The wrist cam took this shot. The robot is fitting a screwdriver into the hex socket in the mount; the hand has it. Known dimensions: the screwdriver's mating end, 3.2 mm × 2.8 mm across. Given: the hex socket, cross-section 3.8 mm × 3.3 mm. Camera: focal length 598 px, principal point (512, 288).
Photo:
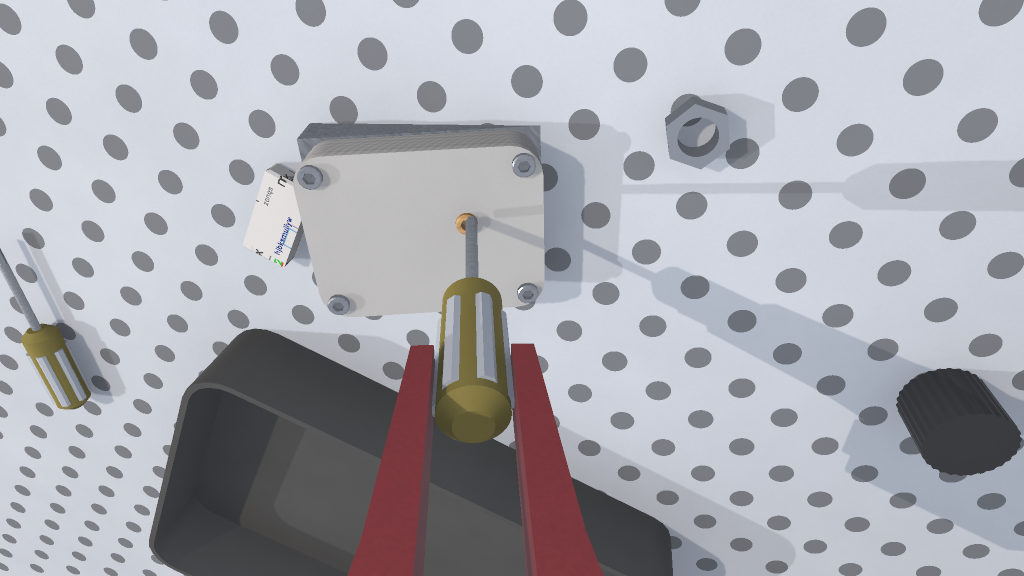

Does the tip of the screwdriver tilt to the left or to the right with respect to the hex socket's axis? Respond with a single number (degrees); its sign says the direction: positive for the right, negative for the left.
-0.4
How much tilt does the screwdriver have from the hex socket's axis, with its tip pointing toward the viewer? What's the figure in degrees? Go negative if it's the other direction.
-0.2
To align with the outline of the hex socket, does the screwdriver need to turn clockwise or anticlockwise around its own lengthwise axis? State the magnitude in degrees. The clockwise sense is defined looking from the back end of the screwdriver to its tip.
anticlockwise, 3.7 degrees
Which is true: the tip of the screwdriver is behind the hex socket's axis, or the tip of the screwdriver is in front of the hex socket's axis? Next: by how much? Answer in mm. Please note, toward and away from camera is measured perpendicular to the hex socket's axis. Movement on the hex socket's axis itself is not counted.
in front, 2 mm
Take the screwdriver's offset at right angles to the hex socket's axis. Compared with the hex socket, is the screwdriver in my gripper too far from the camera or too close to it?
It's too close to the camera.
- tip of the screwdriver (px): (471, 220)
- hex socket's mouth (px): (466, 225)
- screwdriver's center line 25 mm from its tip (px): (471, 261)
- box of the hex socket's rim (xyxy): [460, 220, 472, 230]
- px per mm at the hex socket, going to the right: 3.4
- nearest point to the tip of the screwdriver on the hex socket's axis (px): (466, 227)
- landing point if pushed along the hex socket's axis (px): (471, 218)
